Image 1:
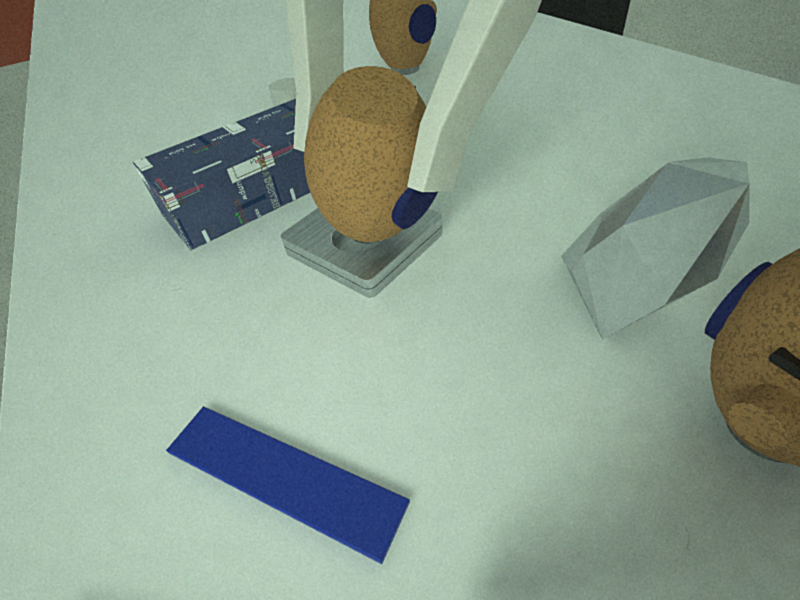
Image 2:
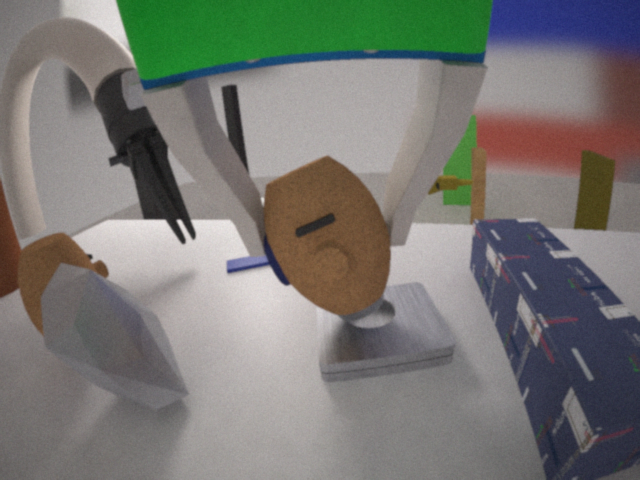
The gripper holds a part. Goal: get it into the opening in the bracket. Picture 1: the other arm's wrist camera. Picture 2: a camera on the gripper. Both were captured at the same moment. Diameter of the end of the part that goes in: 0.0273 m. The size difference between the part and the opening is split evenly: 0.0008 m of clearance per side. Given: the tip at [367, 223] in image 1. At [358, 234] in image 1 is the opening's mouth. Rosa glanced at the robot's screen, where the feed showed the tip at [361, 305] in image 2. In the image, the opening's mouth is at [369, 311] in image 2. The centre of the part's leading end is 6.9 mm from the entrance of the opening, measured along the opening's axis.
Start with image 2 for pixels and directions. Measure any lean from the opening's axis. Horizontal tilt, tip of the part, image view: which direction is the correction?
Left
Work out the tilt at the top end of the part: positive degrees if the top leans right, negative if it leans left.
-19.2°
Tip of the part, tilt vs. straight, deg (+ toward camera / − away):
3.5°
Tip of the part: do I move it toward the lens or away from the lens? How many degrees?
Away from the lens, 3.5°
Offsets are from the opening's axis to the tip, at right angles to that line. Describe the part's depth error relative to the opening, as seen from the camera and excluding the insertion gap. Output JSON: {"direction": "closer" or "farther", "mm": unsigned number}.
{"direction": "closer", "mm": 3.9}
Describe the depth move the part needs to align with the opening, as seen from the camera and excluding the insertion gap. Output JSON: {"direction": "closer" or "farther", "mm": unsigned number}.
{"direction": "farther", "mm": 3.9}
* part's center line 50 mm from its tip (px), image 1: [371, 152]
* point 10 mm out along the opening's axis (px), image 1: [355, 218]
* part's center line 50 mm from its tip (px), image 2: [322, 223]
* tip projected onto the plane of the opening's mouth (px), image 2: [361, 315]
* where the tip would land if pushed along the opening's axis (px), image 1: [369, 233]
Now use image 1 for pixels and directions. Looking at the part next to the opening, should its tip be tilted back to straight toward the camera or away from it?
Its tip should be tilted back toward the camera.
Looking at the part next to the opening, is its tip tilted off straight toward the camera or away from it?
Its tip is tilted off away from the camera.
